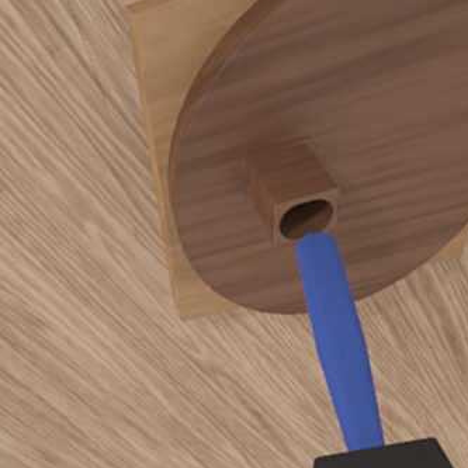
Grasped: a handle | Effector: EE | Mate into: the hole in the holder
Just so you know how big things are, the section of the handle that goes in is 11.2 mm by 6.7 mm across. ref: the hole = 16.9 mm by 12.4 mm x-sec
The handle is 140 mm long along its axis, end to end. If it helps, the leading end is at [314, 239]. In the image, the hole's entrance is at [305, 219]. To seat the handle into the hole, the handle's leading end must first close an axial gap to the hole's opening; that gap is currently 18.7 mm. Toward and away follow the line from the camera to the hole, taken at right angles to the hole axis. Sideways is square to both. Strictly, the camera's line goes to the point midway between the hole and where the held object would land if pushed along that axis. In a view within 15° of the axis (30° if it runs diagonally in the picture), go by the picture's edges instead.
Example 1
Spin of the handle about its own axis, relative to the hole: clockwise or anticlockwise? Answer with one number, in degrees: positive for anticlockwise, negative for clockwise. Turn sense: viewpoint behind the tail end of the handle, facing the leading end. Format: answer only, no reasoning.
-5

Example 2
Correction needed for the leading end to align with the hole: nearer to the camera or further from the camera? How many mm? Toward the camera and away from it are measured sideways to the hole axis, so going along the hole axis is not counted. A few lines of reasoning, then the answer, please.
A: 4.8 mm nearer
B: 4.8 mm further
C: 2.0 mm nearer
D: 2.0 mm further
Leading end at [314, 239], hole at [305, 219]
Gap along the axis ≈ 18.7 mm
Pushed straight in, it lands at [297, 210]
Its miss has a component of 12.4 px nearer to the camera
Scale that way ≈ 2.59 px/mm
Offset = 12.4 / 2.59 = 4.8 mm
Answer: B

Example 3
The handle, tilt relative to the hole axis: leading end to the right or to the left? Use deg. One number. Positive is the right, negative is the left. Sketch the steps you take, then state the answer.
Leading end at [314, 239]
50 mm back along its center line: [341, 348]
If it were straight, that would be at [374, 341]
The difference has a component of 31.8 px to the left
At about 4.66 px/mm, that's 31.8 / 4.66 = 6.8 mm
Its tail end leans asin(6.8 / 50) = 8° that way, so its leading end points to the right
Answer: 8

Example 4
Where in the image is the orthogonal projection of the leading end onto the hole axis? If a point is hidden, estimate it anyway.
[323, 248]
